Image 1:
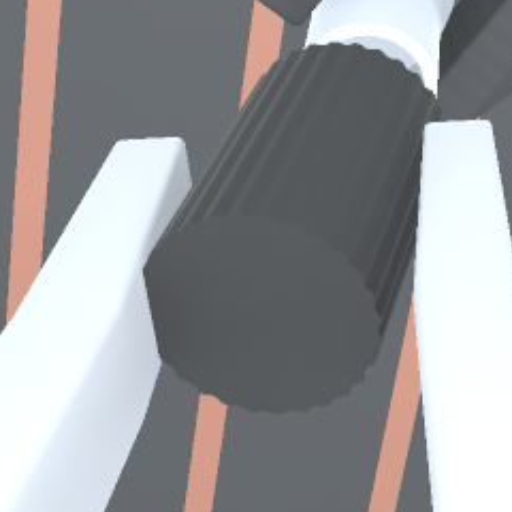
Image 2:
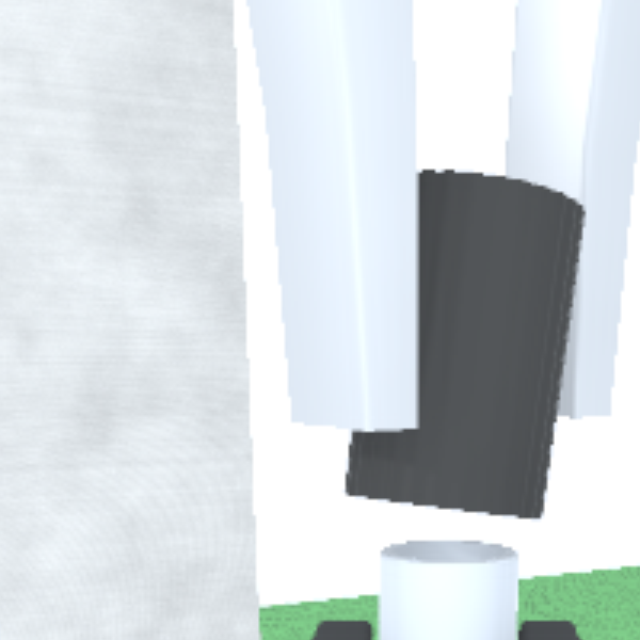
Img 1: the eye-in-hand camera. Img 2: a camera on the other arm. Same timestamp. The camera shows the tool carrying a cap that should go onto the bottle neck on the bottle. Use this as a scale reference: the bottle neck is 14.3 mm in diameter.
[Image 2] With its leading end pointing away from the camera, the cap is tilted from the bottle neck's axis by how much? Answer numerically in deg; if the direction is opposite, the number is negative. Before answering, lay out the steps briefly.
If it were straight, the cap would be seen about 82° from end-on
It's seen about 89° from end-on
Its rear end leans 89 - 82 = 7° away from the camera, so its leading end points toward the camera
Answer: -7
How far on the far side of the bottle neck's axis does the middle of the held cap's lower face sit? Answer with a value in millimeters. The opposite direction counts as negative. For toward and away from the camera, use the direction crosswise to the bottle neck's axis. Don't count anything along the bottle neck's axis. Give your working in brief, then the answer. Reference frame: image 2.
Image 2: leading end at (443, 507), bottle neck at (449, 551)
Image 1: leading end at (348, 131), bottle neck at (367, 86)
Let g be the gap along the axis, d the offset away from image 2's camera, and s the offset to the right in image 2
s ≈ -0.6 mm
In image 2 it looks 4.5 mm out along the axis: 0.98 g + 0.18 d = 4.5
In image 1 it looks 4.8 mm out along the axis: 0.48 g + 0.75 d - 0.46 s = 4.8
Solving: g = 3.9 mm, d = 3.5 mm
Answer: +3.5
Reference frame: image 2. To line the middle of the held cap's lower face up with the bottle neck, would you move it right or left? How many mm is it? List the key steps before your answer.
Leading end at (443, 507), bottle neck at (449, 551)
Gap along the axis ≈ 3.9 mm
Pushed straight on, it lands at (442, 544)
Its miss has a component of 6.2 px left
Scale that way ≈ 9.68 px/mm
Offset = 6.2 / 9.68 = 0.6 mm
Answer: Right, 0.6 mm
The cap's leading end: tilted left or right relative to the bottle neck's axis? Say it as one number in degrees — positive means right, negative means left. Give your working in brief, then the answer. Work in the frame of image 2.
Leading end at (443, 507)
20 mm back along its center line: (468, 305)
If it were straight, that would be at (446, 301)
The difference has a component of 22.2 px right
At about 10.08 px/mm, that's 22.2 / 10.08 = 2.2 mm
Its rear end leans asin(2.2 / 20) = 6° that way, so its leading end points left
Answer: -6
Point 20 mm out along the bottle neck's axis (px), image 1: (352, 190)
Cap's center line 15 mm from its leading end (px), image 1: (308, 215)
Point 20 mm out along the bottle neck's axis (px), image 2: (452, 344)
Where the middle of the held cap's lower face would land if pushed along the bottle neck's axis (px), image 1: (351, 112)
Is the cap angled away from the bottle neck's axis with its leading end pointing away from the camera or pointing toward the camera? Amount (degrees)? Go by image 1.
Toward, 3°
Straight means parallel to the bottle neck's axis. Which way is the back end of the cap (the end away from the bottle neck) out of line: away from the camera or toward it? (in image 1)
Away from the camera
